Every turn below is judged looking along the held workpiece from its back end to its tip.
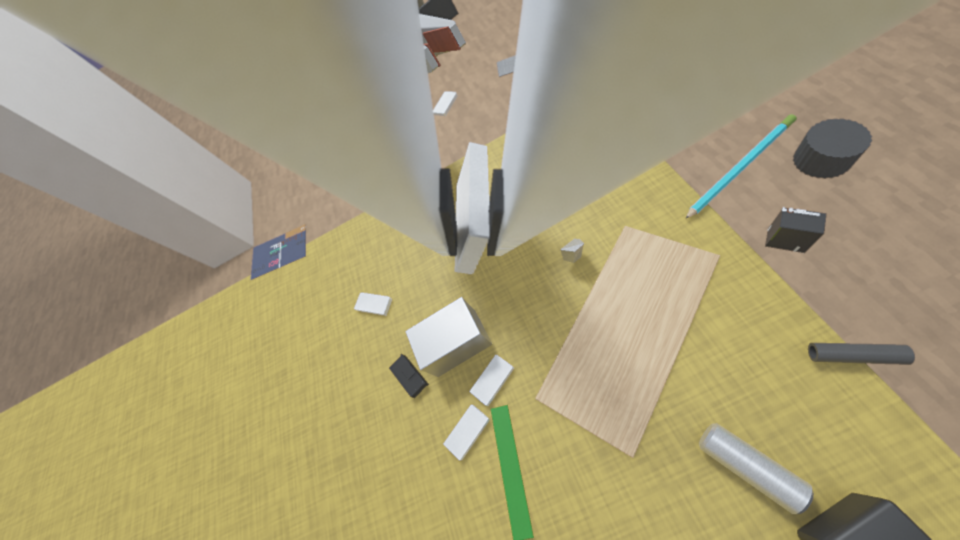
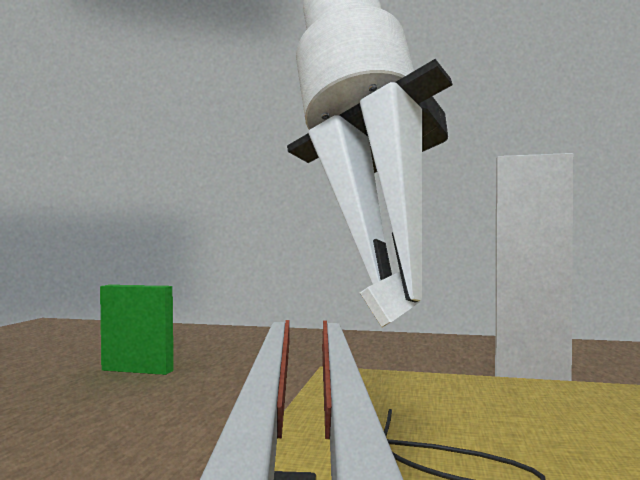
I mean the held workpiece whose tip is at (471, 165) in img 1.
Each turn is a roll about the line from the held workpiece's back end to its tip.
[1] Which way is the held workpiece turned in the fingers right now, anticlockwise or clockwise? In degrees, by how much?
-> Clockwise, 14°
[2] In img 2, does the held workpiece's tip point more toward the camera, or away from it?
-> Toward
